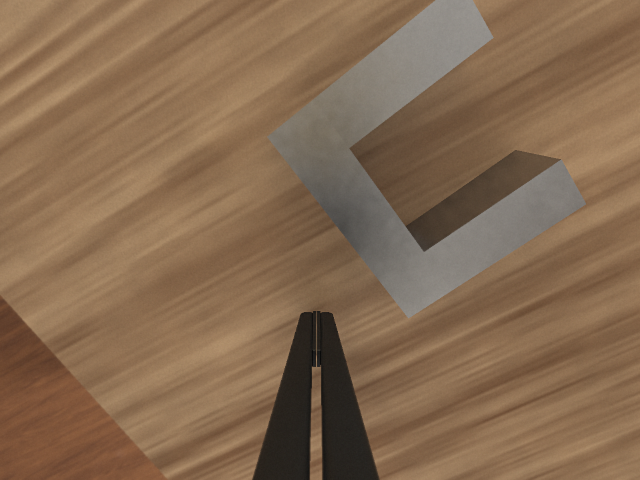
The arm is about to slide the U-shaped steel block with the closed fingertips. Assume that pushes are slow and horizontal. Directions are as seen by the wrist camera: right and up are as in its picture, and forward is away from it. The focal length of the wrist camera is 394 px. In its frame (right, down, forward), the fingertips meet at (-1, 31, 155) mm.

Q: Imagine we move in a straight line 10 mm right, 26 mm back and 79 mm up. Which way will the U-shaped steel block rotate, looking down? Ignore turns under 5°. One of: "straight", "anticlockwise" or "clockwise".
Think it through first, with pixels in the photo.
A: The push goes from (316, 318) to (345, 92).
In the photo, it goes mostly up.
The center of mass is at (405, 175). Projected to the push's height, it's at (399, 171).
The push's line passes left of the center of mass.
Pushing up, left of the center of mass, turns it clockwise.
Answer: clockwise

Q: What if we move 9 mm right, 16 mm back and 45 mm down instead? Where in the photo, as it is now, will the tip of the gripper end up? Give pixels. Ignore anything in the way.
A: (342, 454)
